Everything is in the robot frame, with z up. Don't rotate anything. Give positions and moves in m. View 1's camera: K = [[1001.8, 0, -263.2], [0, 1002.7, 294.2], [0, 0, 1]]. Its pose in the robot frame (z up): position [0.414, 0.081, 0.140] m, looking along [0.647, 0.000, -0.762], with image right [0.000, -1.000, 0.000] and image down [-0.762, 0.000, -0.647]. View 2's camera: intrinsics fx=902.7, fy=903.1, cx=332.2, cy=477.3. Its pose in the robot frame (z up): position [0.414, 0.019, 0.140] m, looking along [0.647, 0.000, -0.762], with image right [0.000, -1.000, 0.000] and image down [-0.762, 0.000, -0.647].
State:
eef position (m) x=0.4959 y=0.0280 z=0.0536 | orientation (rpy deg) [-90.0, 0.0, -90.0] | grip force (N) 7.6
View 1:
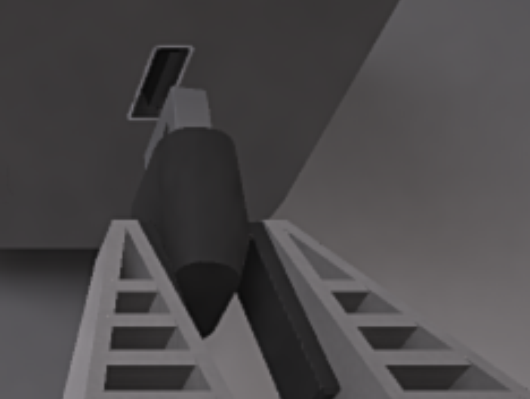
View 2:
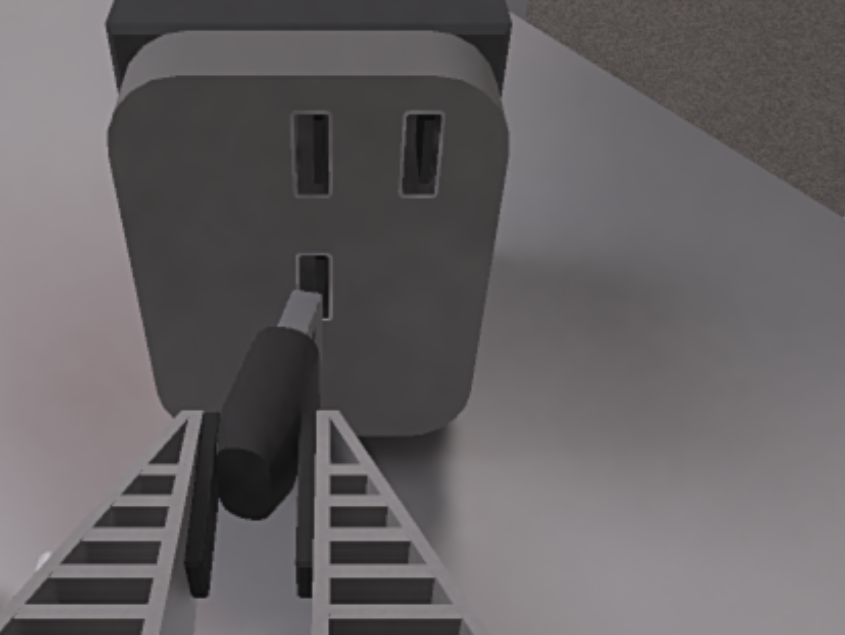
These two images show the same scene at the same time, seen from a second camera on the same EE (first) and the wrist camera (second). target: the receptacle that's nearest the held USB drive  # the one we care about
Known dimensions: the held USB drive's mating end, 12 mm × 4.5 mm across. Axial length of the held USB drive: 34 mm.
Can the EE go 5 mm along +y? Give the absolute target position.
x=0.4959 y=0.0330 z=0.0536
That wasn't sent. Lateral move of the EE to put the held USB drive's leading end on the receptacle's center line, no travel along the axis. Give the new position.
x=0.4959 y=0.0272 z=0.0530
